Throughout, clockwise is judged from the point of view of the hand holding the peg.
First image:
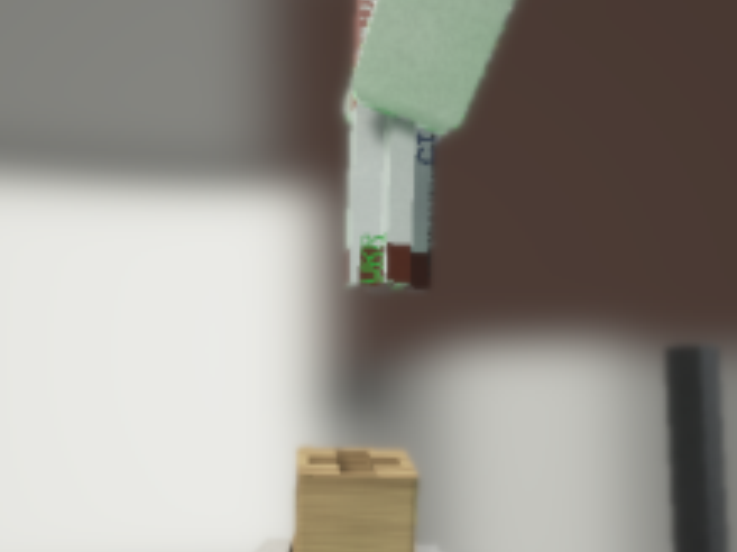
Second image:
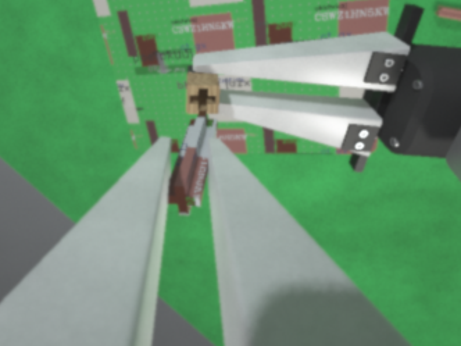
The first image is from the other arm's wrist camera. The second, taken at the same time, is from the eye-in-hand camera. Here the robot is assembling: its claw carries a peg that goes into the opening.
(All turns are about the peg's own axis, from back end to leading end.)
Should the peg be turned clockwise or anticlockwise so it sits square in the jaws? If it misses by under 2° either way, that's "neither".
Clockwise
